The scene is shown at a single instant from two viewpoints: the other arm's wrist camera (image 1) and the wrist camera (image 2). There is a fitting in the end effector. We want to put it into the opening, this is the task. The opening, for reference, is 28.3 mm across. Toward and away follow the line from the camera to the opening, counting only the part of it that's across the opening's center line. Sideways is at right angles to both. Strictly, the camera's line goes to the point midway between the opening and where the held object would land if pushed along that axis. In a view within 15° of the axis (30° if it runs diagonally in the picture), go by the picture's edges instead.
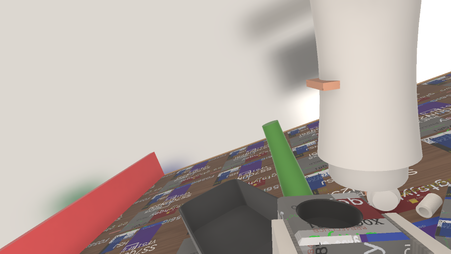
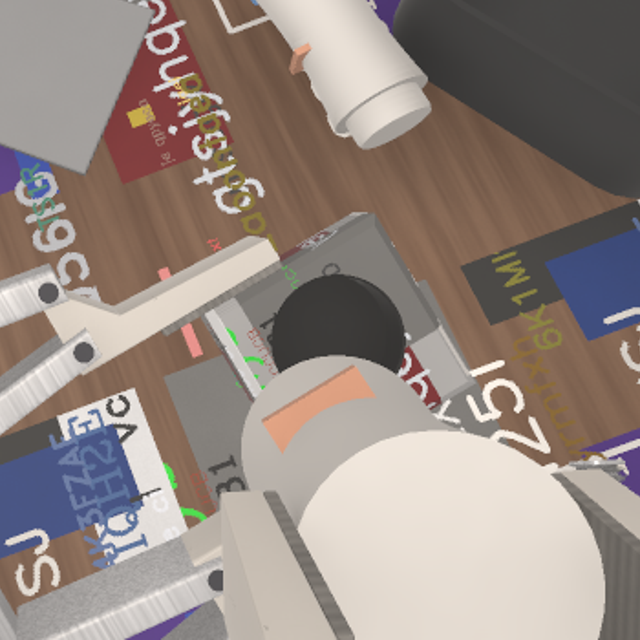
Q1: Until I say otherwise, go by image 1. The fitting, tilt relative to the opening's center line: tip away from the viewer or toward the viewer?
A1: away
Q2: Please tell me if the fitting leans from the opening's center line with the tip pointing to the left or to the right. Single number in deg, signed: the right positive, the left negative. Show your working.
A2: Tip at x=366, y=175
50 mm back along its center line: x=363, y=45
If it were straight, that would be at x=369, y=45
The difference has a component of 6.5 px to the left
At about 3.13 px/mm, that's 6.5 / 3.13 = 2.1 mm
Its back end leans asin(2.1 / 50) = 2° that way, so its tip points to the right
Final answer: 2
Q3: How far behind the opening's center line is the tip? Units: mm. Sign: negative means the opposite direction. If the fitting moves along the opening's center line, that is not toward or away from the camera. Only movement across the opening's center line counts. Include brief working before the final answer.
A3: Image 1: tip at x=366, y=175, opening at x=328, y=211
Image 2: tip at x=329, y=440, opening at x=338, y=341
Let g be the gap along the axis, d the offset away from image 1's camera, and s the offset to the right in image 1
s ≈ 14.8 mm
In image 1 it looks 15.4 mm out along the axis: 0.9 g + 0.44 d - 0.03 s = 15.4
In image 2 it looks 6.7 mm out along the axis: 0.32 g + 0.79 d + 0.52 s = 6.7
Solving: g = 22.7 mm, d = -10.5 mm
Final answer: -10.5
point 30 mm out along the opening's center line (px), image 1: x=328, y=149
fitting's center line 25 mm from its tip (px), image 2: x=356, y=473
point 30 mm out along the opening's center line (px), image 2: x=387, y=365
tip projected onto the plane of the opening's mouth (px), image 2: x=299, y=414
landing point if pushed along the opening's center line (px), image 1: x=365, y=228
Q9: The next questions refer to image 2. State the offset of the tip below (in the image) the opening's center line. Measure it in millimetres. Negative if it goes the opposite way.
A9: 15.9
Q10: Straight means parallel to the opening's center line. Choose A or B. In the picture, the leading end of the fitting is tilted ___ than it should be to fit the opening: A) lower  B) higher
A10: A
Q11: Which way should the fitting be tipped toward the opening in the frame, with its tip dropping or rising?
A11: rising
